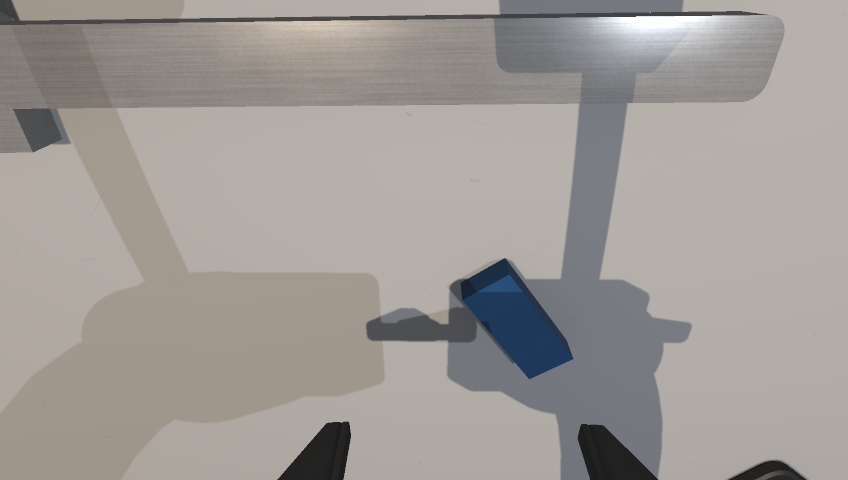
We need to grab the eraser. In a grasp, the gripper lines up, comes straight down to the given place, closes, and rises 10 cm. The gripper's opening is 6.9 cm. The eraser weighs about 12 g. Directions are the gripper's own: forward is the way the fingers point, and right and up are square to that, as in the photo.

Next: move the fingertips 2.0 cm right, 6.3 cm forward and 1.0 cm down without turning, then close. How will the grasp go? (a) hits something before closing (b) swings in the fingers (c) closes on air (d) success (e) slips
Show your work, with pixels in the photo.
Open fingertips: (420, 318) and (580, 319)
Their height above the table: 0.6 cm
Way in: clear.
The fingers overlap it by 0.6 cm from their tips.
Width at the pads: 2.9 cm
Once gripped, the pads press on it about 20° from head-on.
Weight: about 12 g
Center of mass: (517, 321), 0.1 cm horizontally from the middle of where it's gripped
The pads can hold that.
Answer: d

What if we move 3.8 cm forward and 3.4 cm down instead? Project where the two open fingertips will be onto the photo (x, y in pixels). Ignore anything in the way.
(371, 402) and (539, 404)

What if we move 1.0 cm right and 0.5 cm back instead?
(381, 442) and (616, 444)
